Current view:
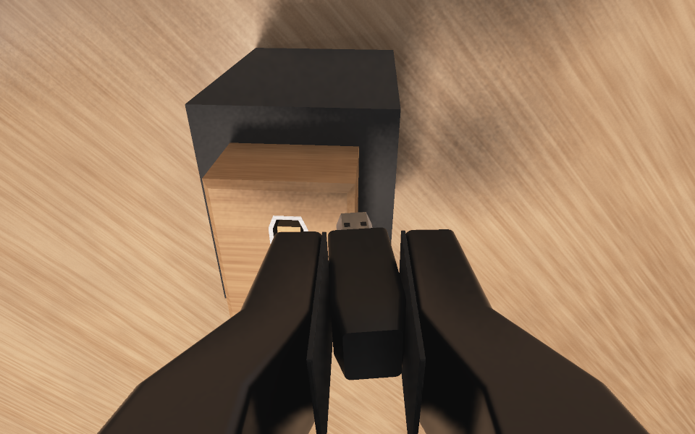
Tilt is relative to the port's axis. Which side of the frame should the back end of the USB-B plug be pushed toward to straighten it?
Left
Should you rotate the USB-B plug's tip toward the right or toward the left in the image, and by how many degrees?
Toward the right, 6°
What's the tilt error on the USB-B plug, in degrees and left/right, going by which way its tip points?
6° left
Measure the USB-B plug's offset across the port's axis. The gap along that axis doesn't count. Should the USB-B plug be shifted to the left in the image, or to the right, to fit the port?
It should be shifted to the left.
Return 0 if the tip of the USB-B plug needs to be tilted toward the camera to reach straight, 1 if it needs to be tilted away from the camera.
0
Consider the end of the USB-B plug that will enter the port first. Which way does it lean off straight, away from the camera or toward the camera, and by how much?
Away from the camera, 6°
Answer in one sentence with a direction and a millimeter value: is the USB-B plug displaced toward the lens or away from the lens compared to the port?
It is displaced 15.4 mm toward the lens.
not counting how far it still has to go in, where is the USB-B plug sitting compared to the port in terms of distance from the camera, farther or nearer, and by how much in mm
nearer, 15.4 mm
